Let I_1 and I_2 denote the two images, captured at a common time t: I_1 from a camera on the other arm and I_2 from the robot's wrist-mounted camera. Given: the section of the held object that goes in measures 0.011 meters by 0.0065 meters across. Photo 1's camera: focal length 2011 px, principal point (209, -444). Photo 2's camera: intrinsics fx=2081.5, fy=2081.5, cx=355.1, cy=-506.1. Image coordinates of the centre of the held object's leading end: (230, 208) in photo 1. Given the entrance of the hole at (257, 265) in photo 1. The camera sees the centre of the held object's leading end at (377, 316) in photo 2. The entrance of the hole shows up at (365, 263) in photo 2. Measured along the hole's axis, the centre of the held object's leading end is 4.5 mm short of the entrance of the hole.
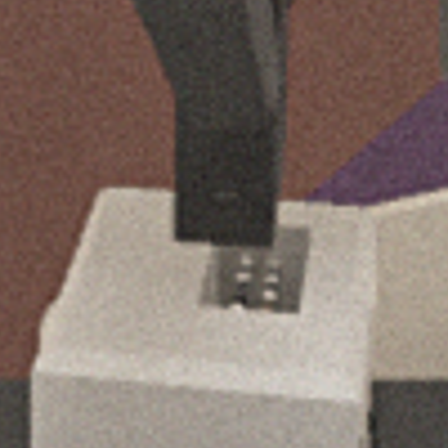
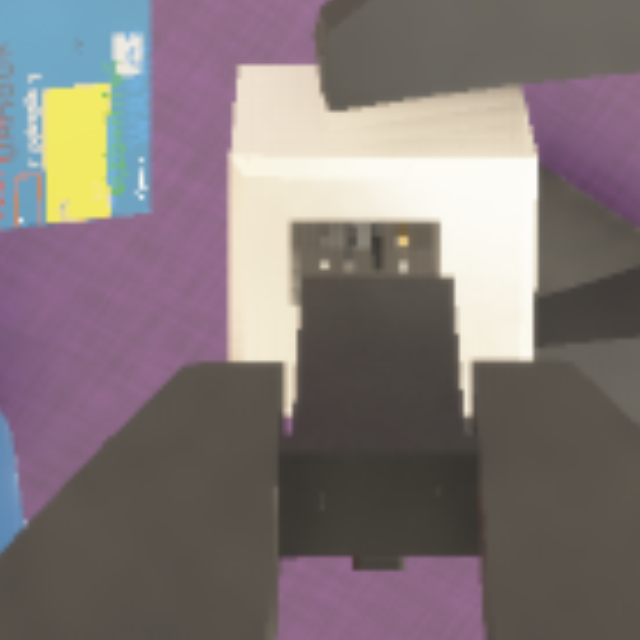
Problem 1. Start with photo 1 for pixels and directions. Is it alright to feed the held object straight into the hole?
No. Move the held object 1.9 mm to the right and 0.7 mm away from the viewer. Then slide it straight in.
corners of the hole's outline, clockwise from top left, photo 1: (218, 219), (313, 227), (299, 314), (196, 305)
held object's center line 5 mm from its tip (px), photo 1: (232, 137)
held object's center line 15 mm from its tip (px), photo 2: (378, 434)
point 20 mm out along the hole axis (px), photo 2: (371, 412)
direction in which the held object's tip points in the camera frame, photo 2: [0.01, -0.12, 0.99]
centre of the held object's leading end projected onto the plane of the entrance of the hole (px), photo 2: (375, 285)
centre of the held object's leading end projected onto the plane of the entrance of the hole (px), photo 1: (229, 269)
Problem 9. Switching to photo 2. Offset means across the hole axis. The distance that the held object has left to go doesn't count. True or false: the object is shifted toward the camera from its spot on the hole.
False
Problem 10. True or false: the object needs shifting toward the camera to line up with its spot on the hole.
True
